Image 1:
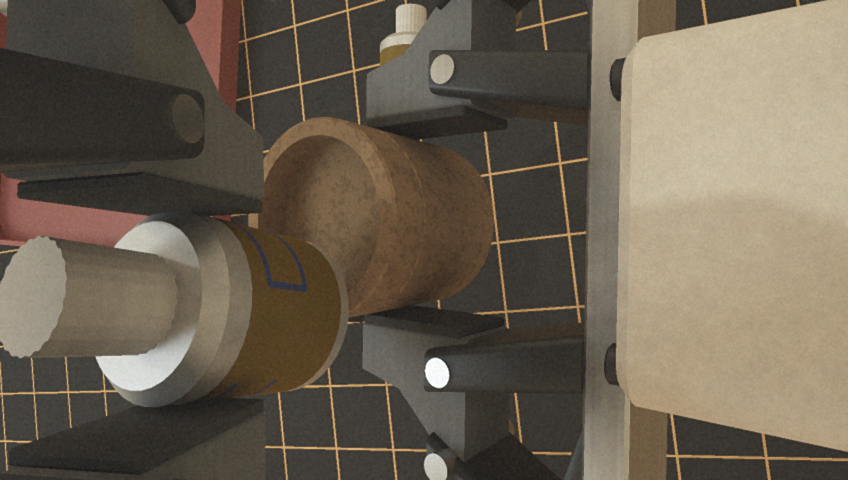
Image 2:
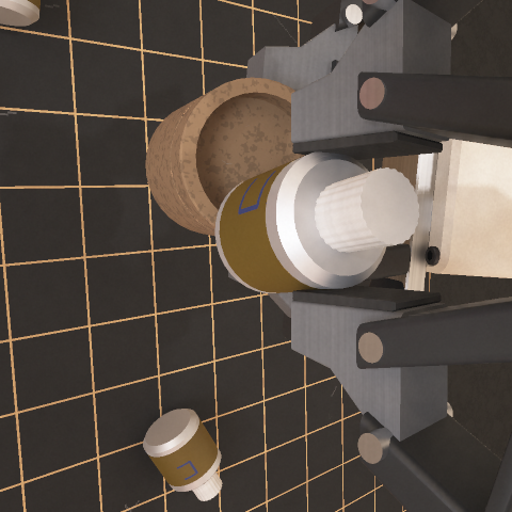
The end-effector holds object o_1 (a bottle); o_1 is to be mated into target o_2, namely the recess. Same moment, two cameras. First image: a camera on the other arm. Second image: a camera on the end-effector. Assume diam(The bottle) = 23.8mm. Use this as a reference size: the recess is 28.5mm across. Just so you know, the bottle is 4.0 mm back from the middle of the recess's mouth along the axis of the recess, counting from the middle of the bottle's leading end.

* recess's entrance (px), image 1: (313, 219)
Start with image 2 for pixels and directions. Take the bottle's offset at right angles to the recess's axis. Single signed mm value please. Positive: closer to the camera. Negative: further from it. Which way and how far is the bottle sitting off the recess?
2
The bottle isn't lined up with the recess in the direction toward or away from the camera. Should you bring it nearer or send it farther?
Farther
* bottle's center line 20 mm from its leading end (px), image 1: (192, 306)
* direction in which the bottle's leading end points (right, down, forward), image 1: [0.45, 0.18, 0.87]
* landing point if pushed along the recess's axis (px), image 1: (313, 311)
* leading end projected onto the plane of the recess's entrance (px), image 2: (258, 234)
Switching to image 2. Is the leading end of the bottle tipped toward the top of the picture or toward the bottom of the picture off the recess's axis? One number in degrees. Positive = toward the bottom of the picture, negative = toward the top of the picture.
9
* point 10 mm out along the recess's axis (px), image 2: (282, 158)
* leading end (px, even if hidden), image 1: (295, 314)
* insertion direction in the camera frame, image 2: [-0.52, -0.07, 0.85]
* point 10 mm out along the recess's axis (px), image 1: (265, 217)
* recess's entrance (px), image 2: (263, 161)
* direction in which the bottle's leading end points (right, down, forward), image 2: [-0.61, 0.10, 0.79]
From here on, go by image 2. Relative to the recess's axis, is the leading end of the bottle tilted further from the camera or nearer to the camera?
nearer
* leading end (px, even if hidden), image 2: (265, 235)
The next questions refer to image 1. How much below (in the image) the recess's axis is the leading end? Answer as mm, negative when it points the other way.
15
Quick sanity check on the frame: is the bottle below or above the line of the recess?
Below
